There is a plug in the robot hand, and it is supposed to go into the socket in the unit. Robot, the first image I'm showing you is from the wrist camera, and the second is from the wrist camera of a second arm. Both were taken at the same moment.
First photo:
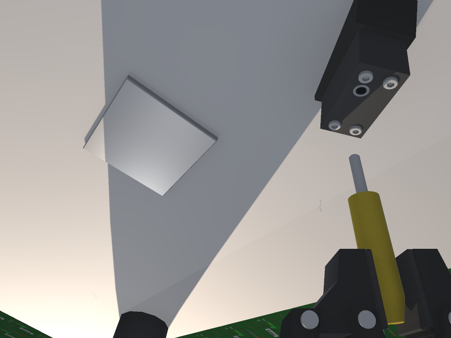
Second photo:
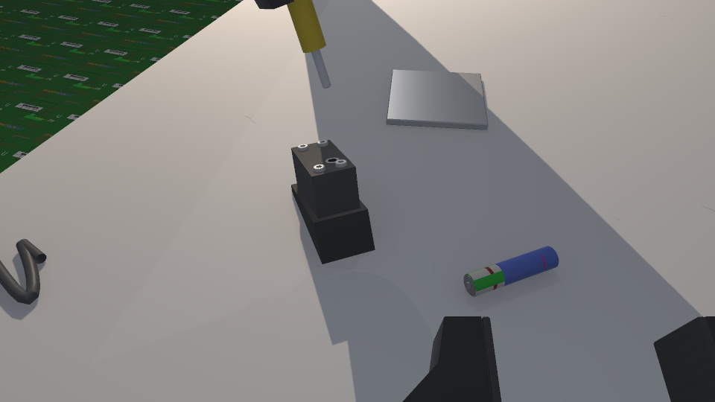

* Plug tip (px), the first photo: (353, 156)
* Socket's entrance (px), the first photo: (361, 90)
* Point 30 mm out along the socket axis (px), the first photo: (362, 145)
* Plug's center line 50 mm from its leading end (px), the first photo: (384, 290)
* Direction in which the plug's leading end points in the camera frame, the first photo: [0.00, -0.85, 0.52]
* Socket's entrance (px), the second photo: (332, 160)
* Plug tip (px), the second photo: (327, 87)
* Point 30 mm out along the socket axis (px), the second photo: (324, 98)
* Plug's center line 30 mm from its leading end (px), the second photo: (305, 20)
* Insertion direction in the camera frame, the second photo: [0.10, 0.89, 0.44]
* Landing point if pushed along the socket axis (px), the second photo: (336, 157)
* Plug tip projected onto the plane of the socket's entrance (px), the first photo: (353, 92)

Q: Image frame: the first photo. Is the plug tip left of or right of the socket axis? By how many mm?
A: Left, 3.3 mm

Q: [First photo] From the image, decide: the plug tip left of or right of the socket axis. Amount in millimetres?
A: Left, 3.3 mm

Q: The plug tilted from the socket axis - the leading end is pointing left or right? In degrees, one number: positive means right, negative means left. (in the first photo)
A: -10

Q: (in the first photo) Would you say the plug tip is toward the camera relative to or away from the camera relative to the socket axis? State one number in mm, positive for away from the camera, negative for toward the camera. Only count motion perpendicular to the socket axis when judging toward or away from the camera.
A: 0.7

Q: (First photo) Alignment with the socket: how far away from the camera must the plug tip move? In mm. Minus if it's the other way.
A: -0.7

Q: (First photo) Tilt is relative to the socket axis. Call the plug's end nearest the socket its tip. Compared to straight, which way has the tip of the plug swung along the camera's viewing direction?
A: Toward the camera

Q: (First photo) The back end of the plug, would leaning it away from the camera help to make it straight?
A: No

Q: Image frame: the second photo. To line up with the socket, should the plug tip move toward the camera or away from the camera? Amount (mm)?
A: Toward, 2.6 mm

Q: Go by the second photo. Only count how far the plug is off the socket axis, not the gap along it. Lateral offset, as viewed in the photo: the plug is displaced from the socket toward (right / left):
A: Right
